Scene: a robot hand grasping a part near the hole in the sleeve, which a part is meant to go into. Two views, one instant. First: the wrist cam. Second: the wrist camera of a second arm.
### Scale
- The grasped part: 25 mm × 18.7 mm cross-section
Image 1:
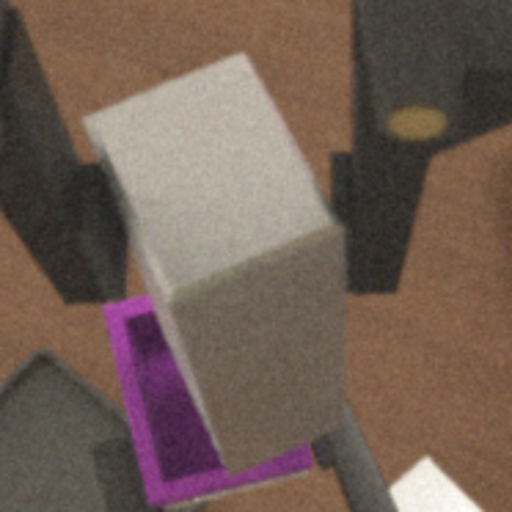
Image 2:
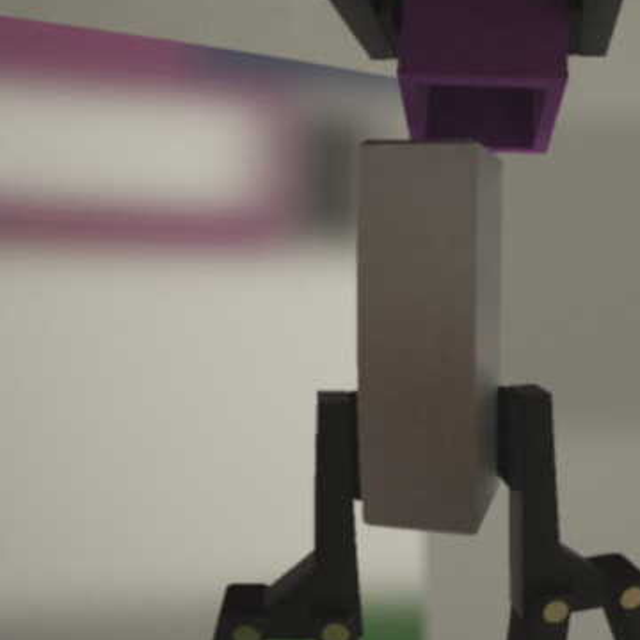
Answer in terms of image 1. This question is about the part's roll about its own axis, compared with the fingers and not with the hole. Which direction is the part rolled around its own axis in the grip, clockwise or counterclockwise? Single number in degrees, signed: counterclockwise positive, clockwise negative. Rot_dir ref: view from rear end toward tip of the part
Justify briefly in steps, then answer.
Across its tip, its midline runs from [202, 405] to [304, 359]
Square in the fingers, that would run from [198, 383] to [310, 380]
So it's rolled about 24° counterclockwise
Answer: 24

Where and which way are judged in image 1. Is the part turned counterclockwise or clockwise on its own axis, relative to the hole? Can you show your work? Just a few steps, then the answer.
Across its tip, its midline runs from [202, 405] to [304, 359]
Matched to the hole, that would run from [199, 396] to [308, 368]
So it's rolled about 11° counterclockwise
Answer: counterclockwise

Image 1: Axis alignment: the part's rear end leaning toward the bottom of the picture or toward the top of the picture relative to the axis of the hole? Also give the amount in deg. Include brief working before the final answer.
Tip at [253, 382]
50 mm back along its center line: [218, 221]
If it were straight, that would be at [246, 321]
The difference has a component of 102.2 px toward the top of the picture
At about 8.9 px/mm, that's 102.2 / 8.9 = 11.5 mm
Its rear end leans asin(11.5 / 50) = 13° that way, so its tip points toward the bottom of the picture
Answer: 13 degrees up

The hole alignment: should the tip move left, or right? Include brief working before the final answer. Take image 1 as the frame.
Tip at [253, 382], hole at [206, 383]
Gap along the axis ≈ 6.6 mm
Pushed straight in, it lands at [254, 387]
Its miss has a component of 48.2 px right
Scale that way ≈ 6.34 px/mm
Offset = 48.2 / 6.34 = 7.6 mm
Answer: left

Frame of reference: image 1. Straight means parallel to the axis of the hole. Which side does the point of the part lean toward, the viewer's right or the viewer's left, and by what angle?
The viewer's right, 4°

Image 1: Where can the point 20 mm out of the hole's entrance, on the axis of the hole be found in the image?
[198, 365]

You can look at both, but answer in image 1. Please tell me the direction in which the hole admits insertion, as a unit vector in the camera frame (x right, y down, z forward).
[-0.03, 0.01, 1.00]

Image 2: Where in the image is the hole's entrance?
[480, 119]

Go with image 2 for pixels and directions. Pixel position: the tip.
[437, 148]

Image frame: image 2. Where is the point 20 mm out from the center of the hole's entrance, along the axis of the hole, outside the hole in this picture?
[477, 231]

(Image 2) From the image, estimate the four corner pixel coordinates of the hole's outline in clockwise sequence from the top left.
[415, 84], [548, 88], [533, 149], [425, 146]

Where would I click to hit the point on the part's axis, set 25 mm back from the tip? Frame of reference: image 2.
[434, 298]

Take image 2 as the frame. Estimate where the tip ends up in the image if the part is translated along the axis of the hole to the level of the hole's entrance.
[438, 113]

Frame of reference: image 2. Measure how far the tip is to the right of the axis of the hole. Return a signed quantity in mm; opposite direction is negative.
-7.3
